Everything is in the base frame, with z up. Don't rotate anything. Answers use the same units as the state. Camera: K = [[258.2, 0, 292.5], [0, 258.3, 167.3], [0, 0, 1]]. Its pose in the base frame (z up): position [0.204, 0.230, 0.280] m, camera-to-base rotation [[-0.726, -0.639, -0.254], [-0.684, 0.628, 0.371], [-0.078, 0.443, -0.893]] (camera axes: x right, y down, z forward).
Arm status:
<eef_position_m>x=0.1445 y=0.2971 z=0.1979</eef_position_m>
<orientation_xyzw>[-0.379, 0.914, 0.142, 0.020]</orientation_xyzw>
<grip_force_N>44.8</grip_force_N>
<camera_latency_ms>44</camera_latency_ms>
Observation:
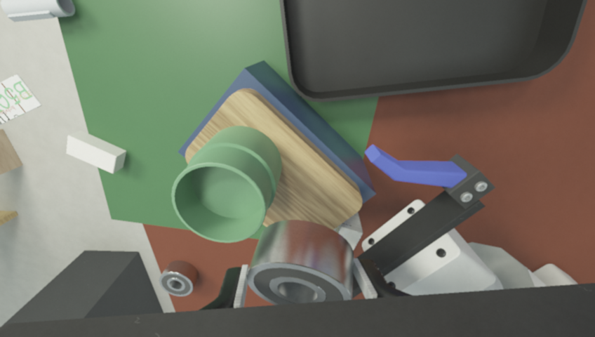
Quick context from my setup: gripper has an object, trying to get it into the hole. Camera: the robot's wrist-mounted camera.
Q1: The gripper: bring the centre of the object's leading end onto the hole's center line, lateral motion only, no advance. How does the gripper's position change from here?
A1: x=0.0406 y=0.0204 z=0.0000
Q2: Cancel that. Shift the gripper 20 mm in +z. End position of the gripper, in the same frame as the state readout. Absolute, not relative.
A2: x=0.1445 y=0.2971 z=0.2179
